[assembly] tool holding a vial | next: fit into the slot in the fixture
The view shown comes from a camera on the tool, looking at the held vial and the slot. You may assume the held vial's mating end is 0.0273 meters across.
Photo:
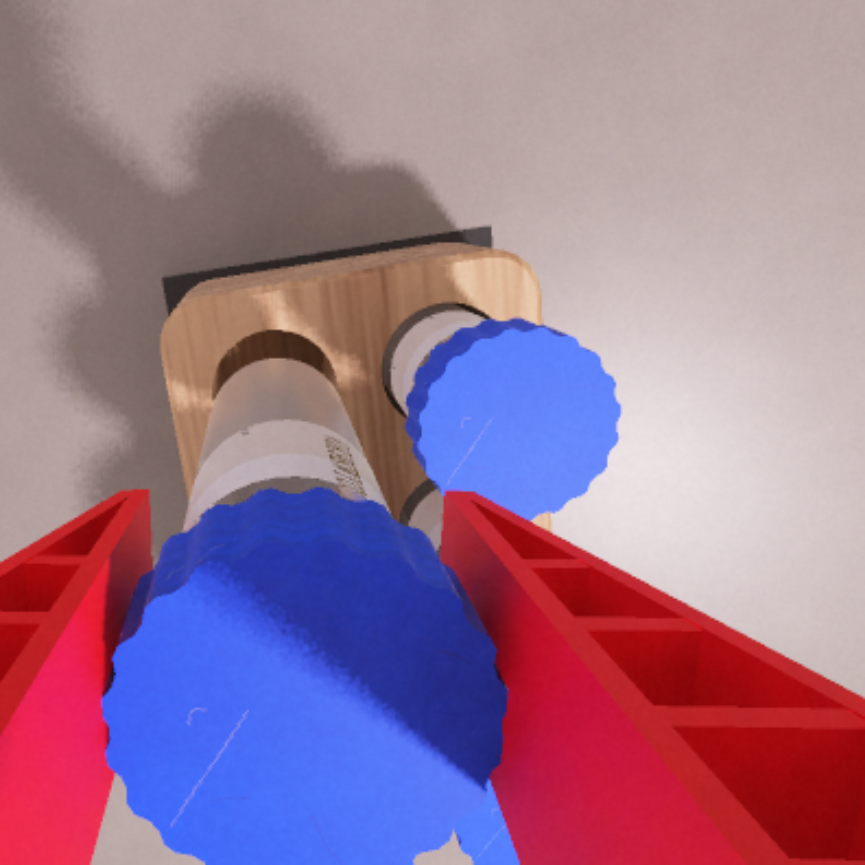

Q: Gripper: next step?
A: It's lined up and straight, so slide it straight in.
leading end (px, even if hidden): [277, 424]
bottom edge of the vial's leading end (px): [276, 482]
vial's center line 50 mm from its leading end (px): [284, 511]
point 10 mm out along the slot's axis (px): [275, 402]
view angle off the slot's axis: 12.4°
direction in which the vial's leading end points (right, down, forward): [0.03, -0.31, 0.95]

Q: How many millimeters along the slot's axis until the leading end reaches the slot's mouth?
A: Can't tell exactly when looking along the axis: probably 18 to 39 mm. A look from the side would settle it.
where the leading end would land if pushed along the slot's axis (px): [273, 391]
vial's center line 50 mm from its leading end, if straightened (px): [286, 511]
